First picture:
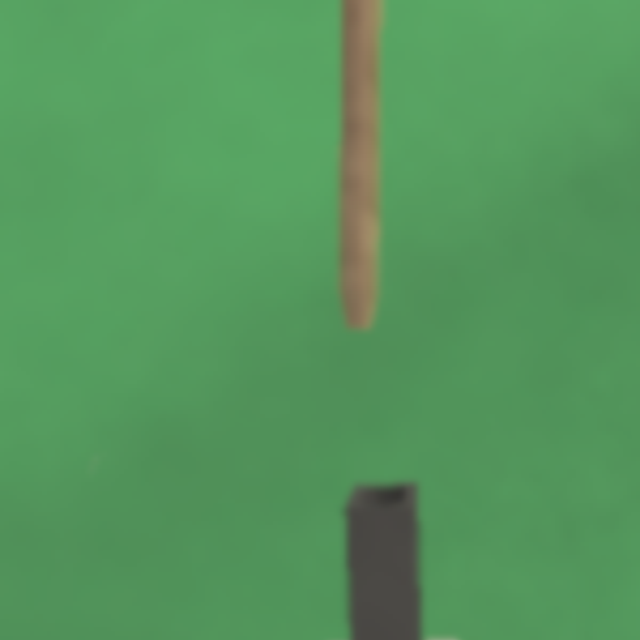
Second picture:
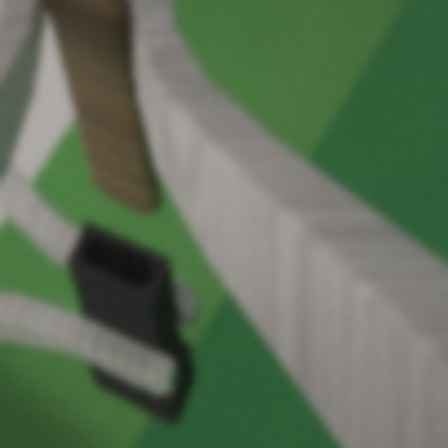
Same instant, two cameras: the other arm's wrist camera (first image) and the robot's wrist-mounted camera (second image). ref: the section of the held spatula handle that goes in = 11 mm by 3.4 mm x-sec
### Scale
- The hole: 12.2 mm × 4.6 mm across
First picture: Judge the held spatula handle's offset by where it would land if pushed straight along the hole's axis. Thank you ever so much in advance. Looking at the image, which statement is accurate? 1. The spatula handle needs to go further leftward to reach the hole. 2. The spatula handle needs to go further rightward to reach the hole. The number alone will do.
2

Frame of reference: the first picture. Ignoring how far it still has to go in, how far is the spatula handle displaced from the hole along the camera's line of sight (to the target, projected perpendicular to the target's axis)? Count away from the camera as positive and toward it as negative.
+3 mm

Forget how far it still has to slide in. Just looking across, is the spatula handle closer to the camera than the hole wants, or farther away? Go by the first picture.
farther away

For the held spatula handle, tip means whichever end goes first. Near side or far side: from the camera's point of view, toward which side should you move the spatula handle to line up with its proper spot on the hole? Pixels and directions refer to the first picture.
Near side

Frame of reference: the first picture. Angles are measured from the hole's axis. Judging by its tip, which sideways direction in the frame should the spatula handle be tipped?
Right

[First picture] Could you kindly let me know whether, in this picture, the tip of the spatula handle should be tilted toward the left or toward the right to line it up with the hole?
The tip should be tilted toward the right.

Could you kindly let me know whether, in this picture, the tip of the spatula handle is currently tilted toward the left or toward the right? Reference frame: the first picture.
The tip is tilted toward the left.
